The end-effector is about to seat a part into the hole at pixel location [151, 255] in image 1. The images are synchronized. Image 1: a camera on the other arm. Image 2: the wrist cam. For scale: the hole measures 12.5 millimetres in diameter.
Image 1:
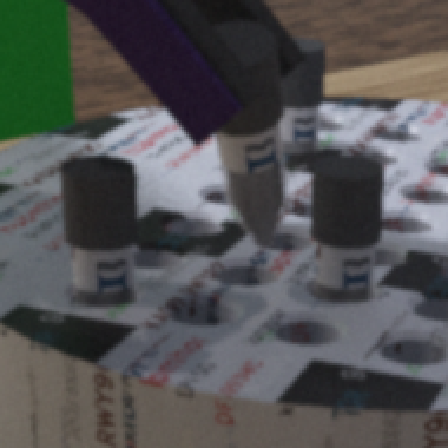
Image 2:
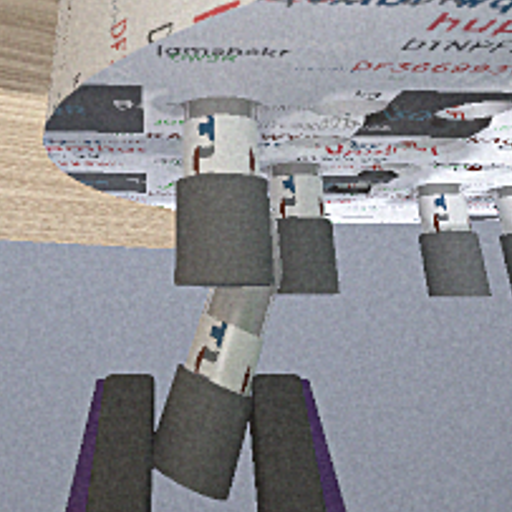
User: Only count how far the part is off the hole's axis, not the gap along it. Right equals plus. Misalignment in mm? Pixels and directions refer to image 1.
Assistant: 22.2 mm
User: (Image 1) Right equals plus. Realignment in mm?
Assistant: -22.2 mm
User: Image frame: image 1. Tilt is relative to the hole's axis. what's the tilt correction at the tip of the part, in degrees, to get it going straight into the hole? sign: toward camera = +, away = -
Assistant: +20°
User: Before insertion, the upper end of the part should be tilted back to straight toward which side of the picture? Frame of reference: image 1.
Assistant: Right
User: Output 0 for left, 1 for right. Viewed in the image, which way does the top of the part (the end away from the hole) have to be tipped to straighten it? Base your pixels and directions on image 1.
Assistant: 1
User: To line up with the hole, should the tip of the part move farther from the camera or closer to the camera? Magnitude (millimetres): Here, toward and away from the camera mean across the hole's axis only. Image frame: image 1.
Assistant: 19.5 mm farther
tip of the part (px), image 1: (264, 244)
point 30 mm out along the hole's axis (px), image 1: (146, 108)
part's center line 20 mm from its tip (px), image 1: (252, 159)
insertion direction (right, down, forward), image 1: [-0.05, 0.85, 0.53]
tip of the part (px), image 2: (268, 207)
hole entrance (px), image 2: (349, 114)
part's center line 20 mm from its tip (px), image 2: (235, 318)
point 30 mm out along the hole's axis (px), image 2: (379, 331)
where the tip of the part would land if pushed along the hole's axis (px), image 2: (265, 154)
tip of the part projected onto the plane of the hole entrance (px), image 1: (264, 293)
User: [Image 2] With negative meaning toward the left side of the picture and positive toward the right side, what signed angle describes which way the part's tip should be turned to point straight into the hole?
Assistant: -21°
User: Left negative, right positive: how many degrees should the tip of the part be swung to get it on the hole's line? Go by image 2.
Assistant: -21°
